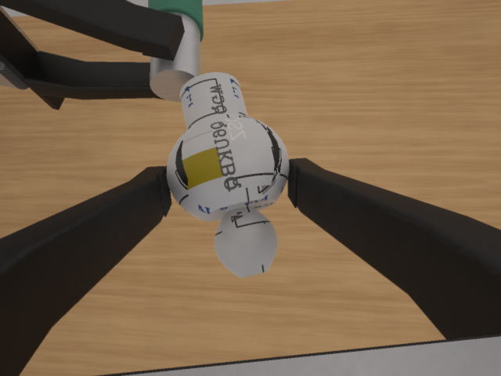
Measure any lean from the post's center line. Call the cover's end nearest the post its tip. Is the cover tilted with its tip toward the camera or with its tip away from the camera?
It's tilted 3° with its tip toward the camera.

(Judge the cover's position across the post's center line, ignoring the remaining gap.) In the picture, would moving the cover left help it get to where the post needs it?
Yes

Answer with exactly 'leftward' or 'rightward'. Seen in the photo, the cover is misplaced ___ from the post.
rightward

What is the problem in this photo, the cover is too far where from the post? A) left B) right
B

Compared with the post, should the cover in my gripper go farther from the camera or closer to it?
It should go farther from the camera.

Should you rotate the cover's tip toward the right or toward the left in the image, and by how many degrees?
Toward the right, 10°
